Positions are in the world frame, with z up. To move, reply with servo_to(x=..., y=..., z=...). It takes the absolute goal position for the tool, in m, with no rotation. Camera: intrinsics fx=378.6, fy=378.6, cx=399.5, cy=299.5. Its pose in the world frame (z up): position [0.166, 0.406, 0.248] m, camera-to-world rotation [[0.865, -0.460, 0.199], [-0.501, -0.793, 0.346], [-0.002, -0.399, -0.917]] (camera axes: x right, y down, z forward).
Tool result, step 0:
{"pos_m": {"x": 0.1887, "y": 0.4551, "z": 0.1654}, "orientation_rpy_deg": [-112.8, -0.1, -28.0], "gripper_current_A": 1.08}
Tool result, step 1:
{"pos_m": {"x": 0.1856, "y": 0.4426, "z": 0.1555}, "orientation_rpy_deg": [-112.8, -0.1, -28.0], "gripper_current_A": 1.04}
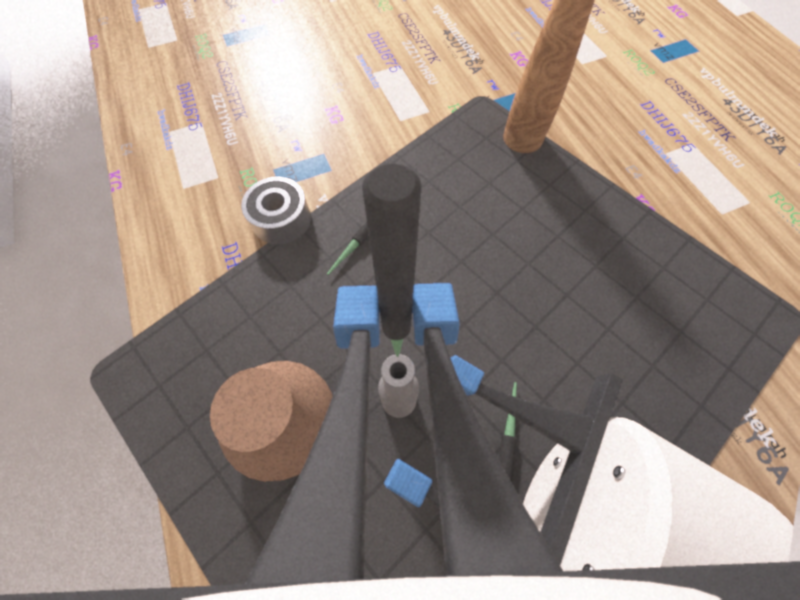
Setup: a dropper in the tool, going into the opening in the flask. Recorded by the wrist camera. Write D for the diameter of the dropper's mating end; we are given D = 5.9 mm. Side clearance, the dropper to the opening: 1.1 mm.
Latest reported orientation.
[-112.8, -0.1, -28.0]

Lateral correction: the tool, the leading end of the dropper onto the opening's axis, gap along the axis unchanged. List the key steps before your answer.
Now at {"x": 0.1856, "y": 0.4426, "z": 0.1555}
Move by {"x": -0.0001, "y": -0.0003, "z": 0.0000}
x: 0.1856 - 0.0001 = 0.1855
y: 0.4426 - 0.0003 = 0.4423
z: 0.1555 + 0.0000 = 0.1555
Answer: servo_to(x=0.1855, y=0.4423, z=0.1555)

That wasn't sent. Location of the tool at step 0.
{"x": 0.1887, "y": 0.4551, "z": 0.1654}

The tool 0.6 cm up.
servo_to(x=0.1856, y=0.4426, z=0.1615)
